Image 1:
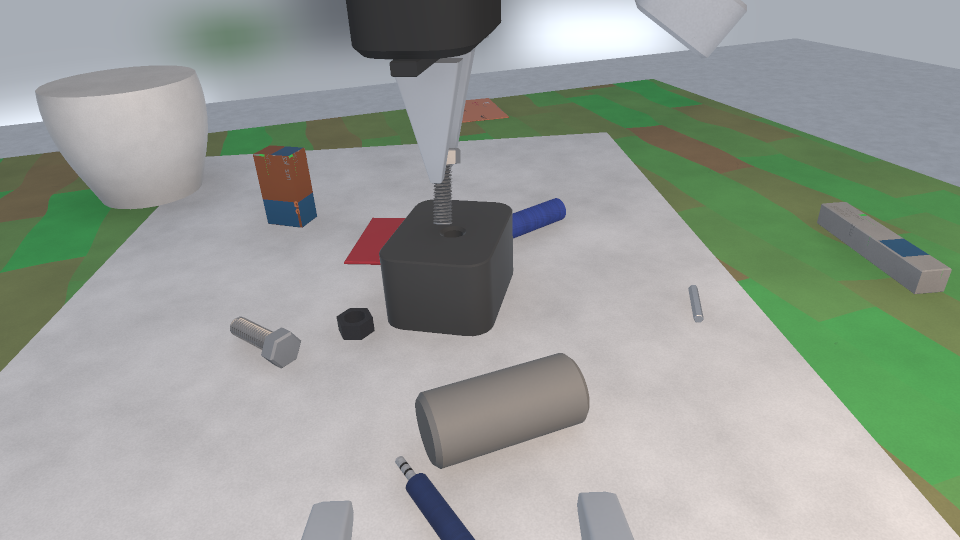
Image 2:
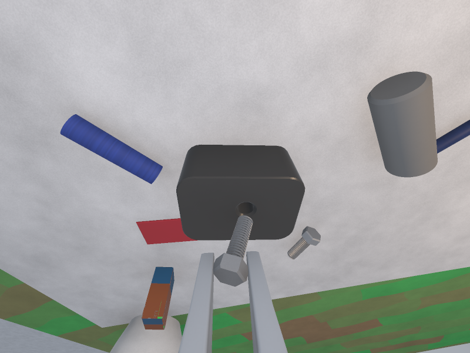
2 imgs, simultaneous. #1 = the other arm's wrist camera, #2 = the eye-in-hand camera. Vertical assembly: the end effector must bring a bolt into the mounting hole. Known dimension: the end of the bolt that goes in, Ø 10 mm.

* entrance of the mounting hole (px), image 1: (452, 231)
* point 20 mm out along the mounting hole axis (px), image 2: (248, 235)
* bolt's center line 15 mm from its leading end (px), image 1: (442, 193)

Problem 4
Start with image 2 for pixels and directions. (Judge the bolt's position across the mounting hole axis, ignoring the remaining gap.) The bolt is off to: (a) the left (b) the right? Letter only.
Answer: a

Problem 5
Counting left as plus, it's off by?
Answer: 1.0 mm
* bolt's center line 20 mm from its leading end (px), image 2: (237, 247)
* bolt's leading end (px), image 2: (245, 220)
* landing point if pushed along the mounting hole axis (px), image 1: (443, 230)
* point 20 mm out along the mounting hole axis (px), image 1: (450, 195)

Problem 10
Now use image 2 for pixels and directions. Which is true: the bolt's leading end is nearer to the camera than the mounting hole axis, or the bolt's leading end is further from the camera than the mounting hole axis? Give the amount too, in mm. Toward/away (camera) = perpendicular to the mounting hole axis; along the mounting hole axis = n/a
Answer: 5.1 mm further
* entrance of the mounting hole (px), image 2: (245, 209)
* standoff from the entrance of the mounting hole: 4.2 mm
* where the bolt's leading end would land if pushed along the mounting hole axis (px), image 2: (244, 215)

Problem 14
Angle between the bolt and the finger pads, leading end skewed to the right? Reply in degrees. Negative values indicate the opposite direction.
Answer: 18
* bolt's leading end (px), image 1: (442, 223)
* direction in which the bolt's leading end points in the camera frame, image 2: [0.26, -0.57, 0.78]

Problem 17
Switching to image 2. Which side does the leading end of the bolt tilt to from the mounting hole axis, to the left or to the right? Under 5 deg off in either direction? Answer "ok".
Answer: right
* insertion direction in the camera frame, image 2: [-0.04, -0.58, 0.81]

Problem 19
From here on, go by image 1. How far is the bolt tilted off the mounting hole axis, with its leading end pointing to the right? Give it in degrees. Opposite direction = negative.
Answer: -4

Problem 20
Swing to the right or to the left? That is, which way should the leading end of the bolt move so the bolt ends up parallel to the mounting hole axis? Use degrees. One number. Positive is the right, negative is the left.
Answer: 4
